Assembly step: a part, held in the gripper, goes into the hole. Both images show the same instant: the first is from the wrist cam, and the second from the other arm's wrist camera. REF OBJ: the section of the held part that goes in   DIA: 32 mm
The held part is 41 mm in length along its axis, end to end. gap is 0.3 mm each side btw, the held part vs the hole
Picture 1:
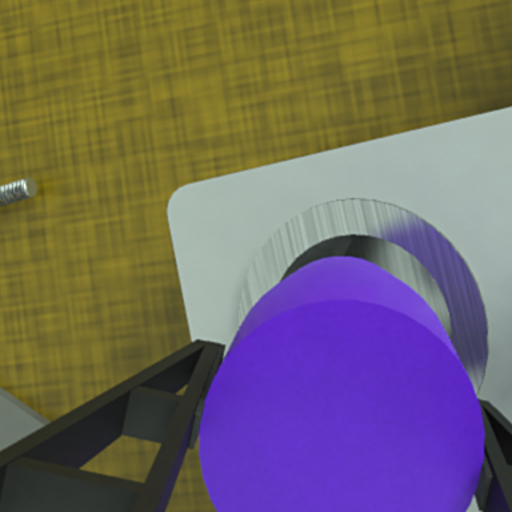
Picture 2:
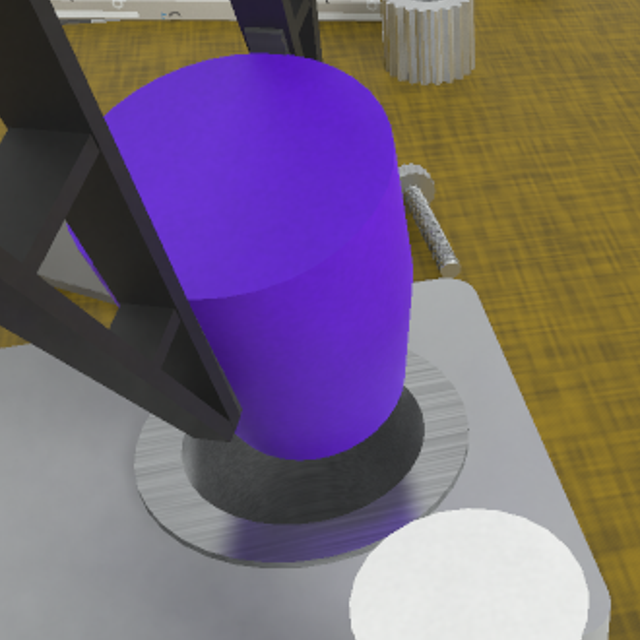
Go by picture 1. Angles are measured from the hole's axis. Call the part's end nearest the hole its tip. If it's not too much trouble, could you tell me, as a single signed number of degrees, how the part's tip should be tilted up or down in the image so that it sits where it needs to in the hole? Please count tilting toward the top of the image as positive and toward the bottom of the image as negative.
-5°
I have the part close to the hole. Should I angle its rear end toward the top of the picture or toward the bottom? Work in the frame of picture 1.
Top
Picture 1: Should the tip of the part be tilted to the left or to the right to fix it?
The tip should be tilted to the right.
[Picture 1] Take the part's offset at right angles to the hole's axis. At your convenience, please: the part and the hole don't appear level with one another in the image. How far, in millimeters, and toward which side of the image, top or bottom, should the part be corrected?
Toward the bottom, 2.1 mm
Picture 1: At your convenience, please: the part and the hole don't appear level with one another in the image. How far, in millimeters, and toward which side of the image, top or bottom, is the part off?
Toward the top, 2.1 mm
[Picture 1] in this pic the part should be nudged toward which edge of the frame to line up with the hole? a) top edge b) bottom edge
b
